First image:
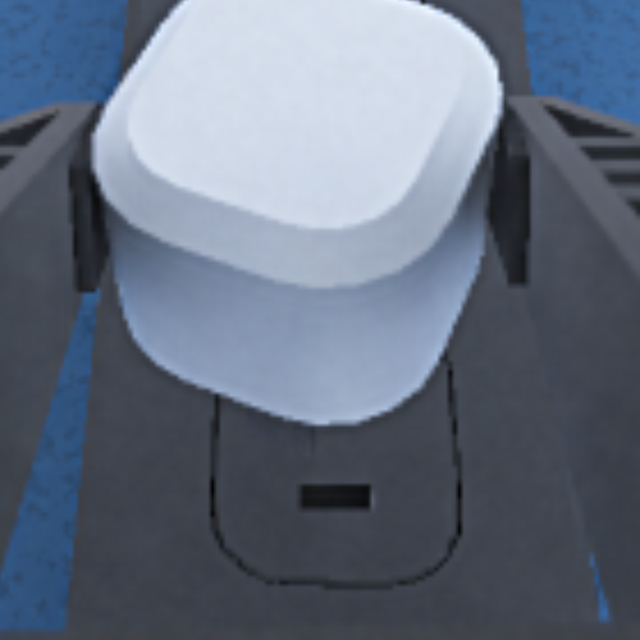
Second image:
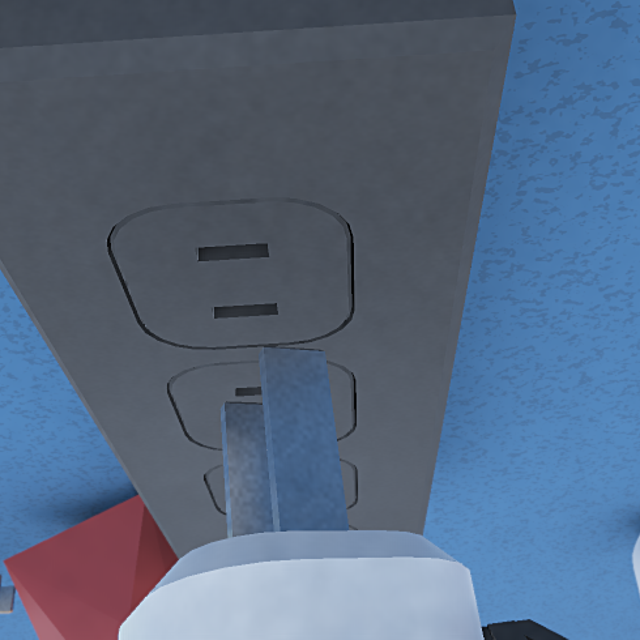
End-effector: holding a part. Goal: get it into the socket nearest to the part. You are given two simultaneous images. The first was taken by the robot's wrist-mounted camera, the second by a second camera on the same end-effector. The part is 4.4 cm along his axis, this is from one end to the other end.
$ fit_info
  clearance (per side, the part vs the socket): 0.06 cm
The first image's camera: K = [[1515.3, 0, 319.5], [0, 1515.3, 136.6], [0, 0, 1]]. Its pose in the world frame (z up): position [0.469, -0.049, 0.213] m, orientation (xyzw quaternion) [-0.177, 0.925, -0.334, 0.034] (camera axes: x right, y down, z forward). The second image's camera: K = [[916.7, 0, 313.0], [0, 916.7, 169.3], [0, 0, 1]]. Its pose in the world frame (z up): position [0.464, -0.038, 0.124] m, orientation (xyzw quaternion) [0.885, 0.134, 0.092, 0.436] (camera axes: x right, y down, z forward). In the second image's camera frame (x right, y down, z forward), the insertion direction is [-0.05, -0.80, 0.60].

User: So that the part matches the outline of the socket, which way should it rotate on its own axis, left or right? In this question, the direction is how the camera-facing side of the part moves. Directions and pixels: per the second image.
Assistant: left

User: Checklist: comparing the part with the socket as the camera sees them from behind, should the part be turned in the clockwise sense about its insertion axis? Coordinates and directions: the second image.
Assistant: No

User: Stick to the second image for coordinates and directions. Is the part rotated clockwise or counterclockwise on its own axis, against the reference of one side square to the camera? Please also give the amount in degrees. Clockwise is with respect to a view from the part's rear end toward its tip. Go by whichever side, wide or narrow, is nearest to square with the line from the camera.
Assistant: 21° clockwise

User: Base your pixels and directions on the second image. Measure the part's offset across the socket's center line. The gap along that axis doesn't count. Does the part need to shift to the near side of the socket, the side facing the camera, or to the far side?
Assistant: far

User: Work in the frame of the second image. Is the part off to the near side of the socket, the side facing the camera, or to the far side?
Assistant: near

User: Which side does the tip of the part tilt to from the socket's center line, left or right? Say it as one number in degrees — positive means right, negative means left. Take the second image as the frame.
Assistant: -4

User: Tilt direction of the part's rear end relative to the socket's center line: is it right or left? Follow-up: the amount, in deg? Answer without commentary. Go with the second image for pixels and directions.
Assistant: 4° right

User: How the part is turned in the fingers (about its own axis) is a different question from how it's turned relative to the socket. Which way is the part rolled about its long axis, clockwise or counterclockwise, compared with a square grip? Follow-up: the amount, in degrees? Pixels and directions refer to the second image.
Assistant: 24° clockwise

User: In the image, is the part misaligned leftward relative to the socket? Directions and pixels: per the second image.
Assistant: No

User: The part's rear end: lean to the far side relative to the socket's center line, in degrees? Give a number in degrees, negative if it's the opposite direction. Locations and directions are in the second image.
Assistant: 0
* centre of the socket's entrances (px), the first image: (335, 439)
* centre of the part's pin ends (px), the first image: (309, 387)
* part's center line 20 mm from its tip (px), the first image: (305, 270)
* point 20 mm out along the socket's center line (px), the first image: (349, 337)
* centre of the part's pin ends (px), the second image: (270, 377)
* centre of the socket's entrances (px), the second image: (238, 283)
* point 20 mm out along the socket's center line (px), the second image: (238, 464)
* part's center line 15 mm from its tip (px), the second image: (284, 530)
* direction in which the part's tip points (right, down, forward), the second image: [-0.12, -0.79, 0.60]
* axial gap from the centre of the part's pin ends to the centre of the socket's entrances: 11.6 mm
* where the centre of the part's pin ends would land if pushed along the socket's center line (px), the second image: (268, 278)
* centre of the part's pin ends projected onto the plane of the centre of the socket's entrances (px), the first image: (304, 444)
